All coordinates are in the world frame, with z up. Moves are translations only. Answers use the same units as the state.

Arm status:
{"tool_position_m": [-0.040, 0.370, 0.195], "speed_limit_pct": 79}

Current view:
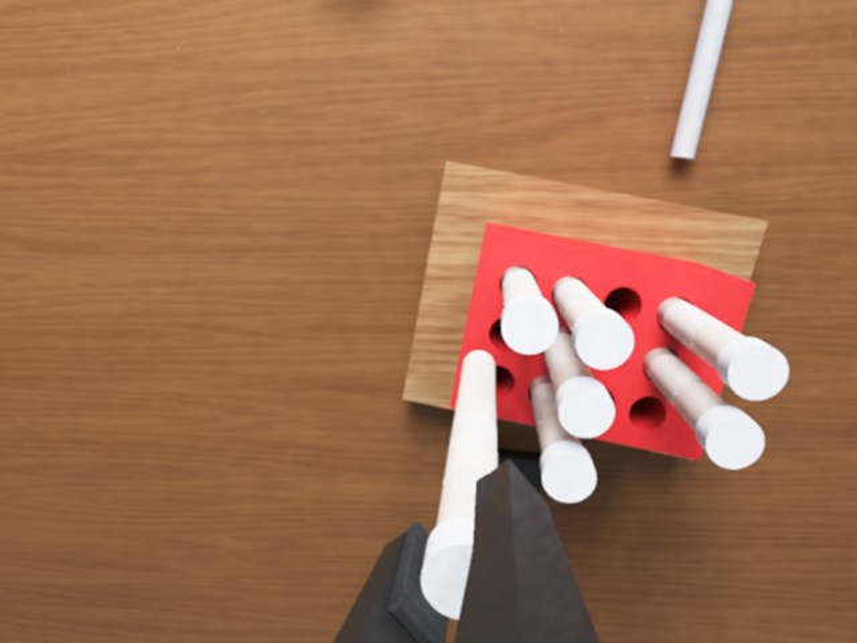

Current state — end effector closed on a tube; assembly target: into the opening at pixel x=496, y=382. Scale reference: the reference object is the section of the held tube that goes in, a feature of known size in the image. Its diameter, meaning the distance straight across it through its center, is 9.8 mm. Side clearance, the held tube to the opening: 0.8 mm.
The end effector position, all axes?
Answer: [-0.040, 0.370, 0.195]
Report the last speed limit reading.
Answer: 79%
